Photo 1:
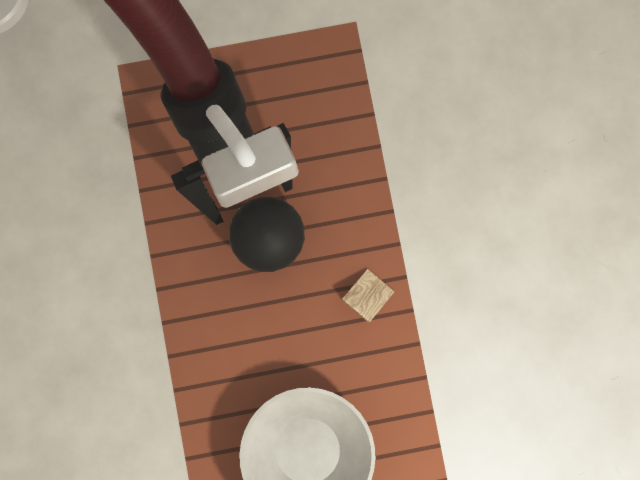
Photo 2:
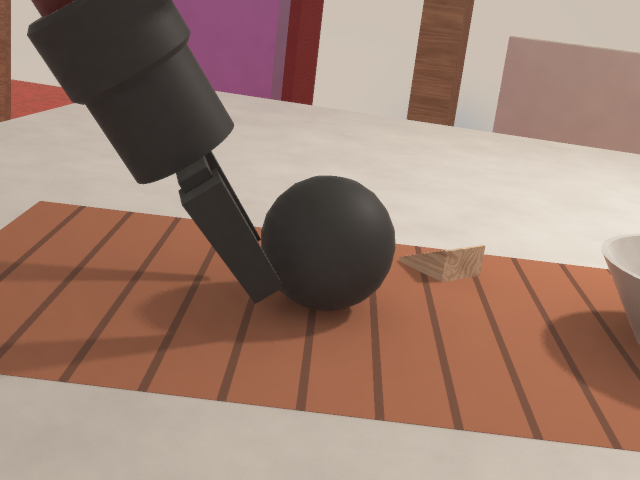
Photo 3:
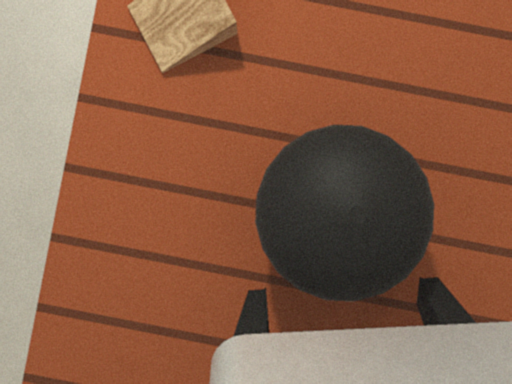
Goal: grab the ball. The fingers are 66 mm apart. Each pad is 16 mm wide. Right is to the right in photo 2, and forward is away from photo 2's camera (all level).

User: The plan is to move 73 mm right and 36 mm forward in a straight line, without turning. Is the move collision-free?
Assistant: No.
